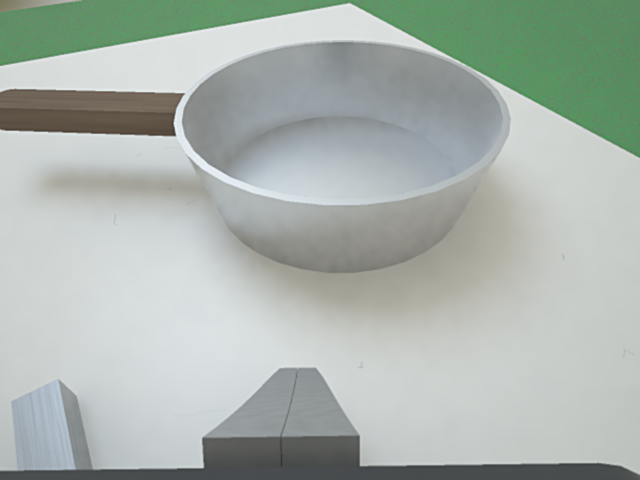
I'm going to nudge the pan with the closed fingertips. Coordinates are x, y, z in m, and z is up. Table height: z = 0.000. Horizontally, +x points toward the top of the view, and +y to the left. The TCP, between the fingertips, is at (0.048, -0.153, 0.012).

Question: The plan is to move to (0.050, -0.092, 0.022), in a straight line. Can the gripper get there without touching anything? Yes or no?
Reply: Yes

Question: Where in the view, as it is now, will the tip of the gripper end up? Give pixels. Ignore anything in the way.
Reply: (115, 368)

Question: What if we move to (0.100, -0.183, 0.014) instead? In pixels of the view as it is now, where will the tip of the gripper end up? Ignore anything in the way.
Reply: (372, 266)

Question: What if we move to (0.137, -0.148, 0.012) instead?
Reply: (294, 215)

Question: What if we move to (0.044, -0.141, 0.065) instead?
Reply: (235, 310)

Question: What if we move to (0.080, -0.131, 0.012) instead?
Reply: (246, 310)

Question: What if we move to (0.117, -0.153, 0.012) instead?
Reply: (304, 243)
